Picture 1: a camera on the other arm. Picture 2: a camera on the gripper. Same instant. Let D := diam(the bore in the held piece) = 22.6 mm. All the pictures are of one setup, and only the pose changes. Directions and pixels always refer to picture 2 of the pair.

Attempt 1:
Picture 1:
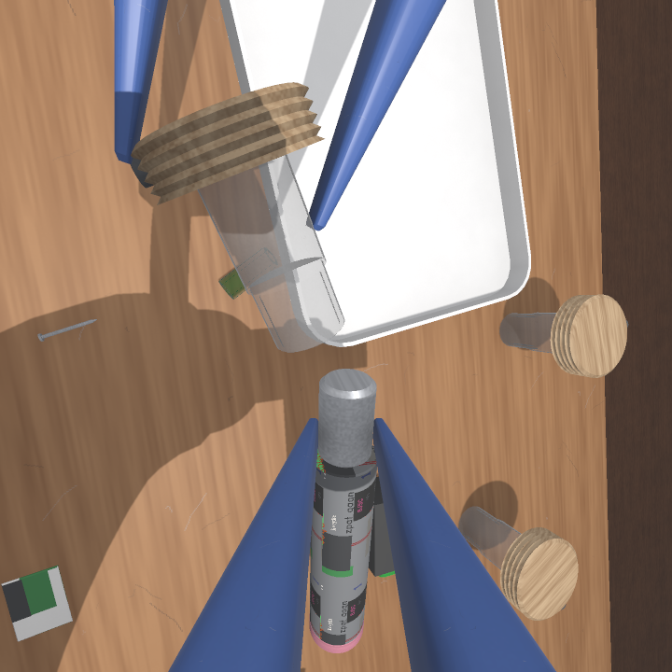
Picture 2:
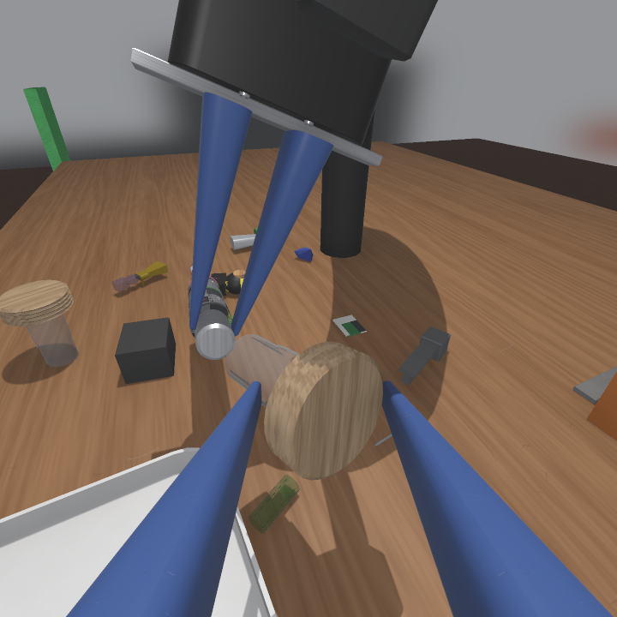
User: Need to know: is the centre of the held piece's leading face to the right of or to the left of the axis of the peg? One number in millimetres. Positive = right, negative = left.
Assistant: +13.3
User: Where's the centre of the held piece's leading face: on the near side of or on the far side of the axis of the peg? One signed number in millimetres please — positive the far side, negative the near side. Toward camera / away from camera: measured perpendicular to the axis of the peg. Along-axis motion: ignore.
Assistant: +5.9
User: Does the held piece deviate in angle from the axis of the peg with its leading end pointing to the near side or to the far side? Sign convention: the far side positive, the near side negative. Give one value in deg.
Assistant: -6
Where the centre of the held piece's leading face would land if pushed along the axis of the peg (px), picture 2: (241, 344)
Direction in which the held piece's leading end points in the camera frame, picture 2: [-0.64, -0.23, 0.73]
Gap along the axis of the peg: 19.8 mm

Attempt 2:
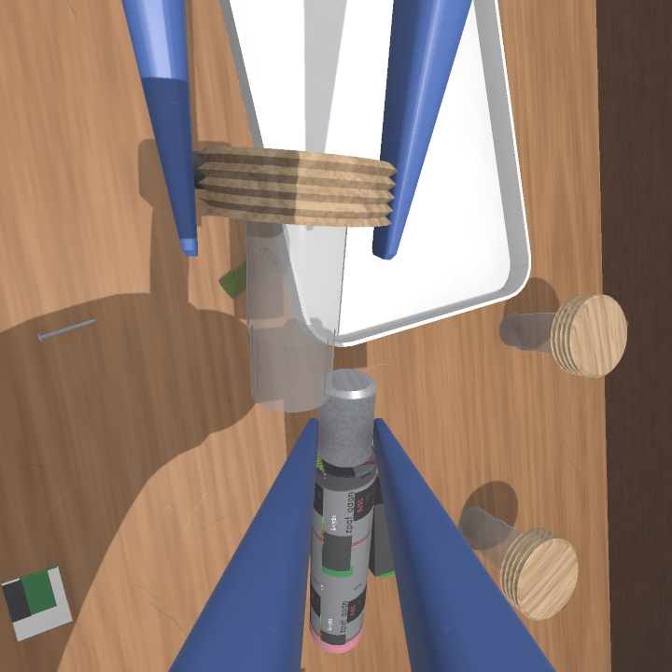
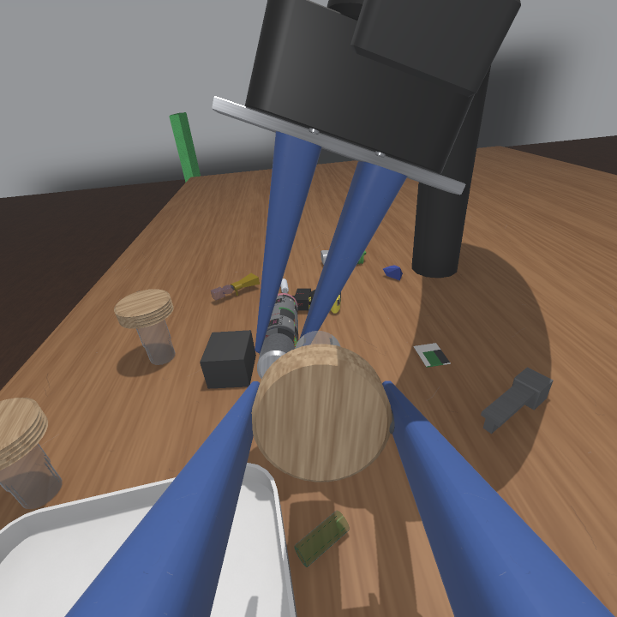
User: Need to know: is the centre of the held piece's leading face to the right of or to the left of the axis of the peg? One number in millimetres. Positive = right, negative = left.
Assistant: +24.4
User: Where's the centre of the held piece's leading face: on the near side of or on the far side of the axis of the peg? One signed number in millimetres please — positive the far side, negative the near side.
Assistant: -12.0
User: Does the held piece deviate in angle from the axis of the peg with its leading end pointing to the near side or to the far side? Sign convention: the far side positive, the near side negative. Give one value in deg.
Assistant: 0
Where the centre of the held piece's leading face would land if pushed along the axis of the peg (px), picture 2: (317, 349)
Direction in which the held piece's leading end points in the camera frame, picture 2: [0.01, -0.26, 0.97]
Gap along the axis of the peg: 4.8 mm

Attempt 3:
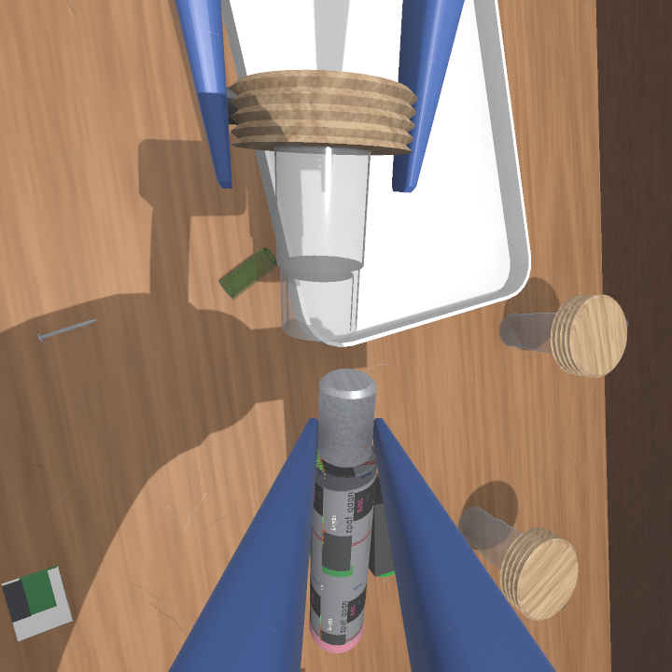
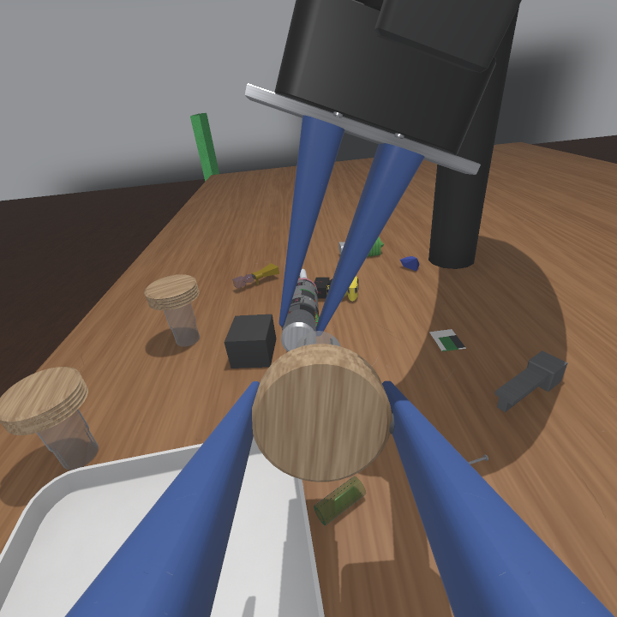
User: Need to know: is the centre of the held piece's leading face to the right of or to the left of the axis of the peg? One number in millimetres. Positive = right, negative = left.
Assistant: +11.9
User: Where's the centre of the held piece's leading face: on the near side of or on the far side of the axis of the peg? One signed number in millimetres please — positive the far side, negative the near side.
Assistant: -0.8
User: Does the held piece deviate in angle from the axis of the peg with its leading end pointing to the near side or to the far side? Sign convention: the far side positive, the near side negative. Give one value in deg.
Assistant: 0
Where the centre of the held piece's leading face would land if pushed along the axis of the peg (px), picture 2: (317, 339)
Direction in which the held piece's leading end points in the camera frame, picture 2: [0.01, -0.25, 0.97]
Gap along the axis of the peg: 22.6 mm
